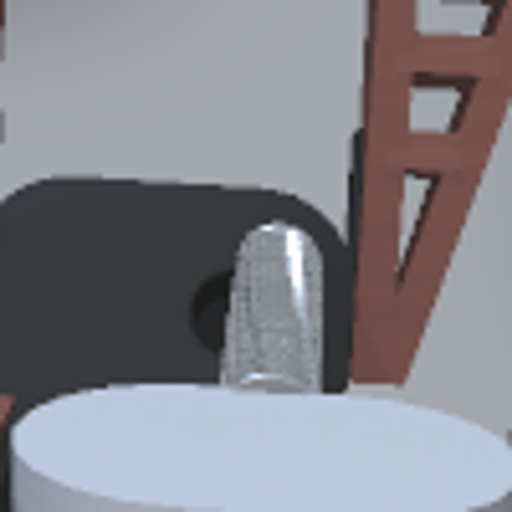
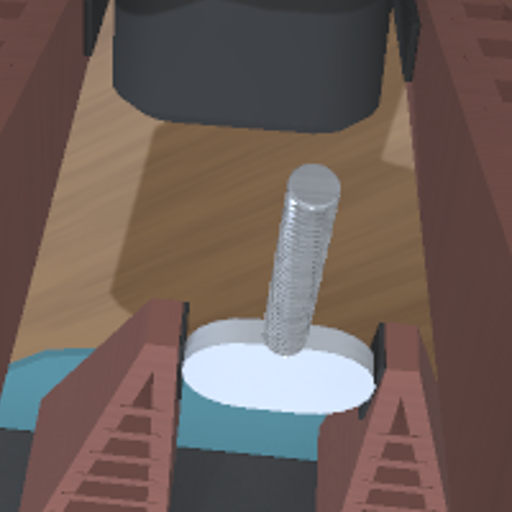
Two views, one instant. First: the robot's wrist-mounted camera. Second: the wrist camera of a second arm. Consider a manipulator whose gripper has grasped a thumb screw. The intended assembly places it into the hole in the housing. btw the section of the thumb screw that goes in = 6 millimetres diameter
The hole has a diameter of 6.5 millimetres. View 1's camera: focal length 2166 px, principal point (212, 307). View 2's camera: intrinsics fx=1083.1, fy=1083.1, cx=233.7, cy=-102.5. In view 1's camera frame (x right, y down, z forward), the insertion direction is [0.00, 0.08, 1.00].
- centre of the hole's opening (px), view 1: (235, 314)
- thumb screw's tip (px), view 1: (278, 262)
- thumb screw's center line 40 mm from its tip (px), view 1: (265, 464)
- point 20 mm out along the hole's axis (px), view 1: (238, 291)
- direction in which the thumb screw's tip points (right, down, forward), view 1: [0.05, -0.28, 0.96]
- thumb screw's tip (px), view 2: (314, 184)
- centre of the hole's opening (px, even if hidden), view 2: (296, 95)
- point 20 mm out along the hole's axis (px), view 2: (282, 247)
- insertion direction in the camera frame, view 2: [0.06, -0.94, -0.33]
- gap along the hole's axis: 9 mm
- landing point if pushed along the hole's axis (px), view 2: (322, 112)
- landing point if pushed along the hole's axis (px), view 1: (274, 275)
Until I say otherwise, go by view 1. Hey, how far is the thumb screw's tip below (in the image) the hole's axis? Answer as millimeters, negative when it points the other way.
-3
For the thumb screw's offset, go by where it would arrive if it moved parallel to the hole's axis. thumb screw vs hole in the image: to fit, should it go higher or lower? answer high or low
low
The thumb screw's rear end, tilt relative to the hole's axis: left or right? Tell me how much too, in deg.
left, 3°
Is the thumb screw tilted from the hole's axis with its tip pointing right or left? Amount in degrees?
right, 3°
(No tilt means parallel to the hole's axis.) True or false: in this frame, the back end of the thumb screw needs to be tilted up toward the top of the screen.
True
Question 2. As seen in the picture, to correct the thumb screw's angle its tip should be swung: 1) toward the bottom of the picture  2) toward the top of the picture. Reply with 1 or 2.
1
